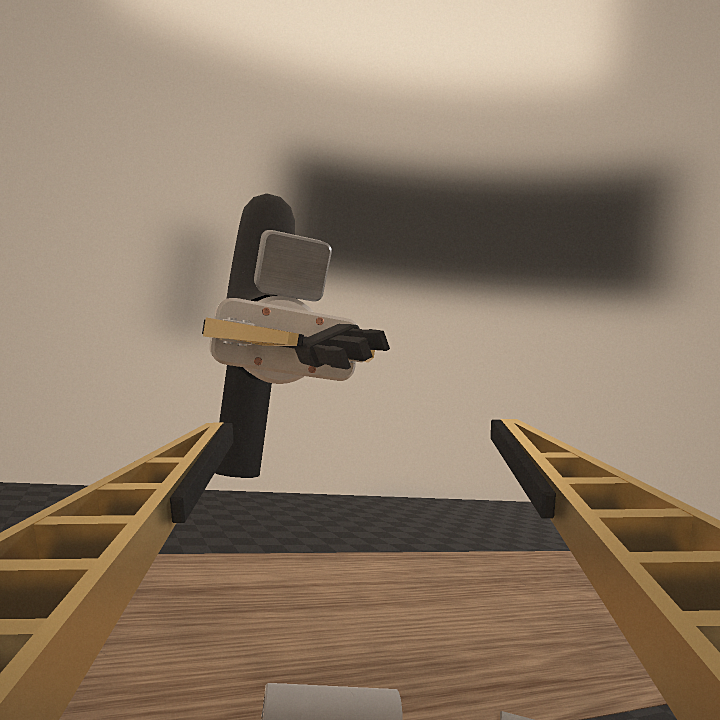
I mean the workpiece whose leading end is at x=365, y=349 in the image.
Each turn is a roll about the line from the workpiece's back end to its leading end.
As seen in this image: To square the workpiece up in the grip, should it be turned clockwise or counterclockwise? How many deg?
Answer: Clockwise, 32 degrees
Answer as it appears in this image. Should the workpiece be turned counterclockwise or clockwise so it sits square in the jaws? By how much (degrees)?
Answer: Clockwise, 32 degrees
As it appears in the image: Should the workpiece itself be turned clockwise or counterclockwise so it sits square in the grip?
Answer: Clockwise
